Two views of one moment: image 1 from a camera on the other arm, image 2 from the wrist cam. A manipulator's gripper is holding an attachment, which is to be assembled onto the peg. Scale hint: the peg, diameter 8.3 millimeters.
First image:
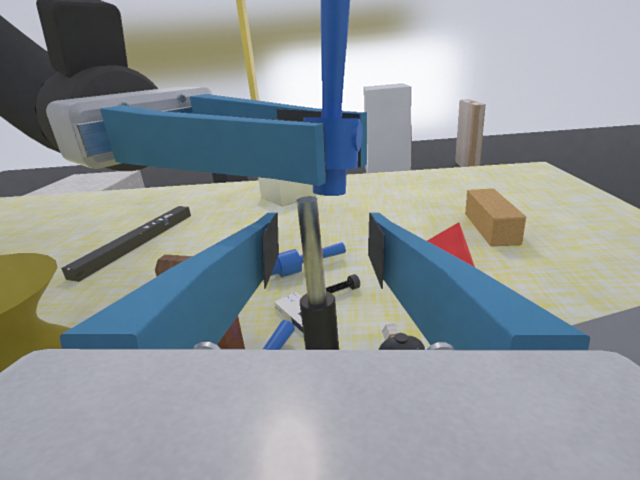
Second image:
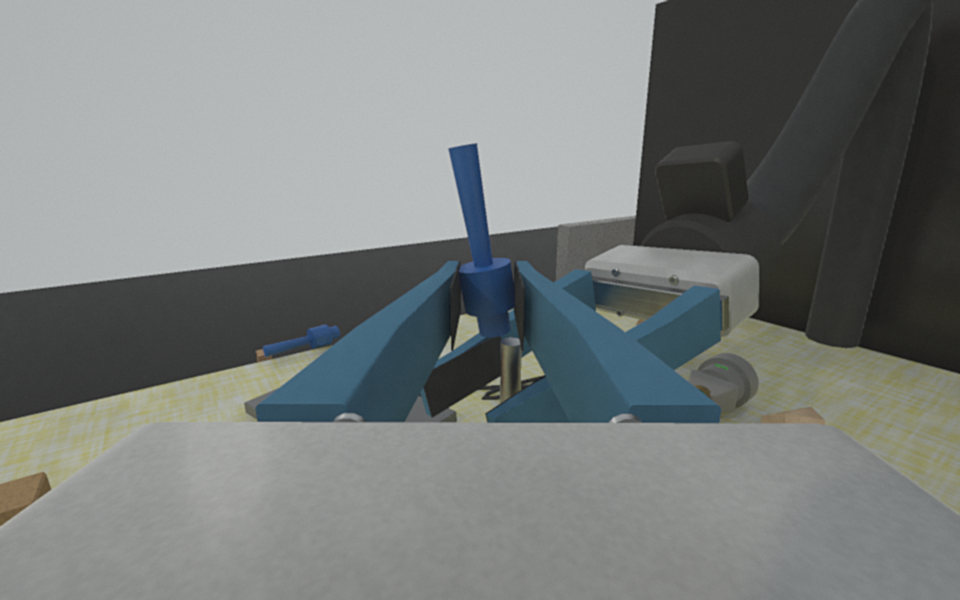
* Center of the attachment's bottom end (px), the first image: (329, 193)
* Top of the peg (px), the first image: (306, 199)
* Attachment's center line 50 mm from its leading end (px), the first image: (333, 51)
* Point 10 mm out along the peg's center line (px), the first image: (304, 174)
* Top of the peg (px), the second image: (511, 341)
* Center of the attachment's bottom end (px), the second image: (495, 331)
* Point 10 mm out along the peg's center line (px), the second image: (511, 317)
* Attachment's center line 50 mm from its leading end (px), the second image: (473, 207)
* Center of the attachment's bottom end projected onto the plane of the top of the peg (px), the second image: (495, 335)
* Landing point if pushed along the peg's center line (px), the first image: (329, 197)
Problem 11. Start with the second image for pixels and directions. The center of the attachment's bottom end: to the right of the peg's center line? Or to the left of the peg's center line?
Left
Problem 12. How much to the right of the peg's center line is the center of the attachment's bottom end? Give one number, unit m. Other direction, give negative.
-0.0063
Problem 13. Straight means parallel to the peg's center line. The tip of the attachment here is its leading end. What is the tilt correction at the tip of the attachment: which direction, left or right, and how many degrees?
Left, 10°
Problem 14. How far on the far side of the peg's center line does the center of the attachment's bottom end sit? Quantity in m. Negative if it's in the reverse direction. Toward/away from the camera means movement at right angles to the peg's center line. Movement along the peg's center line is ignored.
0.0063
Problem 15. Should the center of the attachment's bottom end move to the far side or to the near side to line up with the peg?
Near side
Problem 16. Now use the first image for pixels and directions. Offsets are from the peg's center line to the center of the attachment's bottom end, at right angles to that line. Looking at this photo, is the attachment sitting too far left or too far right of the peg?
It's sitting too far right.
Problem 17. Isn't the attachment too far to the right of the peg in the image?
Yes
